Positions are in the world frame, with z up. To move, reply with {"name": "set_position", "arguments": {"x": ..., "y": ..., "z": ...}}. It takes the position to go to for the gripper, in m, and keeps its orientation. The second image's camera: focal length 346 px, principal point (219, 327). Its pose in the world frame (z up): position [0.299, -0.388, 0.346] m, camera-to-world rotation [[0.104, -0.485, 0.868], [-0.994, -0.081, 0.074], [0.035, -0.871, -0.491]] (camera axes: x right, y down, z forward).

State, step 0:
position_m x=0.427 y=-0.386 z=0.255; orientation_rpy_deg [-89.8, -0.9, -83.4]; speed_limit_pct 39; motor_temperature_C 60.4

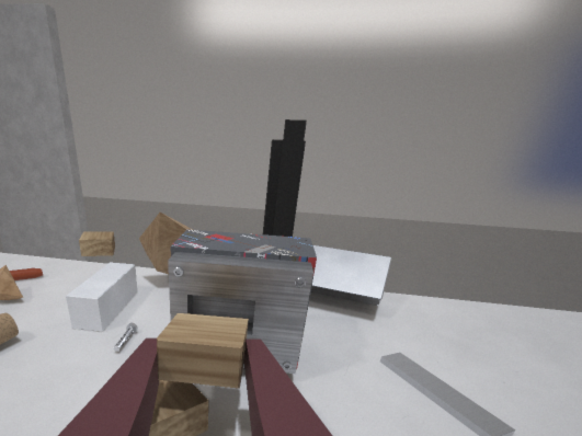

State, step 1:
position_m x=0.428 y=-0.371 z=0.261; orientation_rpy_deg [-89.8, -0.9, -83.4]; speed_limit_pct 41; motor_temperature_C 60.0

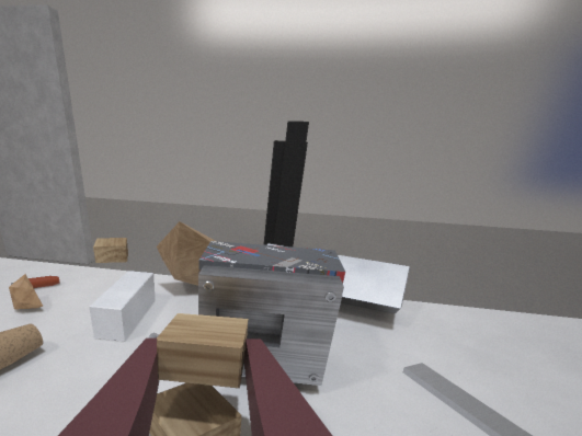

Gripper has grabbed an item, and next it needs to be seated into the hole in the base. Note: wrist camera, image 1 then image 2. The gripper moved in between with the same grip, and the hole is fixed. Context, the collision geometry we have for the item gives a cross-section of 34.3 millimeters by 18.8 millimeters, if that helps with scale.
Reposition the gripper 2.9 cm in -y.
{"name": "set_position", "arguments": {"x": 0.428, "y": -0.400, "z": 0.261}}
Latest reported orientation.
[-89.8, -0.9, -83.4]
